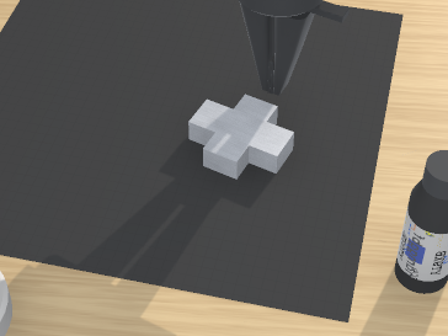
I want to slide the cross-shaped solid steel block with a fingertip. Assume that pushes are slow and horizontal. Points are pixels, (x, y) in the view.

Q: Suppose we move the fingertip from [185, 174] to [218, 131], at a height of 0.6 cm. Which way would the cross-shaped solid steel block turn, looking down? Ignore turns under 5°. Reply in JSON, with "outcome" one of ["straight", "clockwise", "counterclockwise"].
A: {"outcome": "clockwise"}
